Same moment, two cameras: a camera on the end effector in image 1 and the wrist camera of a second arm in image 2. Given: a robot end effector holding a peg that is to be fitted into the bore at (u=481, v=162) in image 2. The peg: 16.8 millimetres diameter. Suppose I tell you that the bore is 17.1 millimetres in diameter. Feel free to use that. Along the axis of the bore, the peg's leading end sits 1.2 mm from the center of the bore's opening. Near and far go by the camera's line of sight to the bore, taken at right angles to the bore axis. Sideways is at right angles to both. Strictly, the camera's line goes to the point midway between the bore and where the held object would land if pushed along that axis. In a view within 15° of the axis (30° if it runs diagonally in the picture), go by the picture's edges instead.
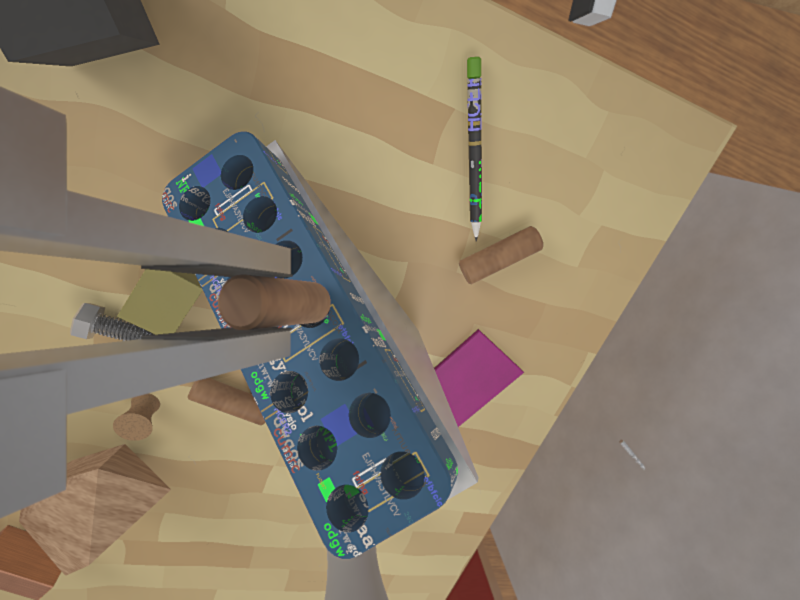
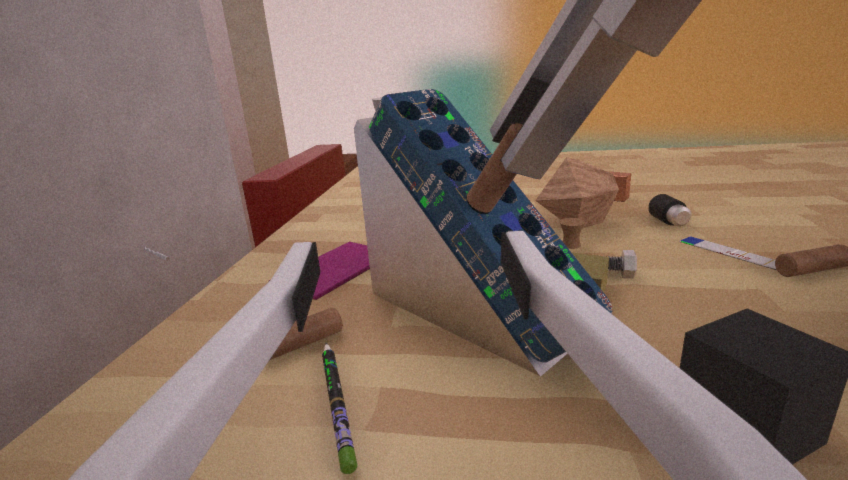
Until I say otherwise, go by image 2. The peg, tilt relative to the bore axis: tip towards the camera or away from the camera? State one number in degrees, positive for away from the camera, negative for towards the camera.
-6
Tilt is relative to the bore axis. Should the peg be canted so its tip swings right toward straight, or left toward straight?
Left
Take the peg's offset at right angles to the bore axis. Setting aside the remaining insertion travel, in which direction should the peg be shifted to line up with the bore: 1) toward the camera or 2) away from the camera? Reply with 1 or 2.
2
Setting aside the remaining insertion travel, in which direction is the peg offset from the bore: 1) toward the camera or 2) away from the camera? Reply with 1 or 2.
1
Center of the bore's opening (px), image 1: (288, 391)
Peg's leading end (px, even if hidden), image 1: (312, 302)
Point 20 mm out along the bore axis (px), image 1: (262, 394)
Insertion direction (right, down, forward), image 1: [0.23, 0.15, 0.96]
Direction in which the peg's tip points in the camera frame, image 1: [0.21, 0.00, 0.98]
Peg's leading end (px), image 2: (478, 203)
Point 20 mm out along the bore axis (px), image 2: (498, 140)
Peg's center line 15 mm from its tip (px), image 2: (491, 184)
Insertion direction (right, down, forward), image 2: [-0.41, 0.54, 0.73]
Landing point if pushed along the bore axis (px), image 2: (477, 204)
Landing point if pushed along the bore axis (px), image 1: (313, 302)
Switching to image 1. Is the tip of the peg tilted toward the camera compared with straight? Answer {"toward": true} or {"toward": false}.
{"toward": false}
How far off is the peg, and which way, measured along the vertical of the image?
37 mm toward the top
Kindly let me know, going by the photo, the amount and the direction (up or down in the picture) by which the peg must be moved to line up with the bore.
Down, 37 mm
